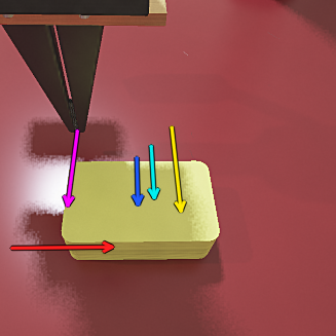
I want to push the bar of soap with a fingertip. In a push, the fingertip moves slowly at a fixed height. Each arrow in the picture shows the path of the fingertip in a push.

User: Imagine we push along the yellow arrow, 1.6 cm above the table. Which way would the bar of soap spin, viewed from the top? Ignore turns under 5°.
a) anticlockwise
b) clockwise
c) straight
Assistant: b
